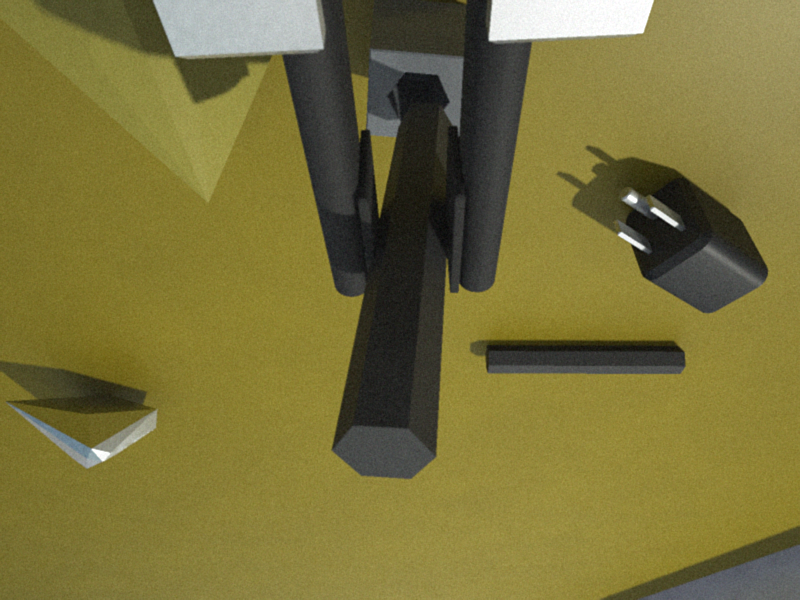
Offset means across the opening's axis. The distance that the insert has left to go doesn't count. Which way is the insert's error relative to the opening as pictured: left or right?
Right

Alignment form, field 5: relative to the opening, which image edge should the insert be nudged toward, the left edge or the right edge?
Left edge

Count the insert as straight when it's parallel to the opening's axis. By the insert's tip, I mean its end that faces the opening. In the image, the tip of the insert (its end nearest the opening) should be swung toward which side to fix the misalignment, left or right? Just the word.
left

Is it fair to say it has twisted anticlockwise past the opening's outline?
Yes

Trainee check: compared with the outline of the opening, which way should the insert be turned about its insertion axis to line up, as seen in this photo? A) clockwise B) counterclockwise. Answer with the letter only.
A

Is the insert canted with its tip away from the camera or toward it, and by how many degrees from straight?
Tip away from the camera, 7°

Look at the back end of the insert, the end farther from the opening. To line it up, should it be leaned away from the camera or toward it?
Away

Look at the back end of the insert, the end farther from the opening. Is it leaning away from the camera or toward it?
Toward it

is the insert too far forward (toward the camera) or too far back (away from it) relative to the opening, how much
too far back, 2 mm
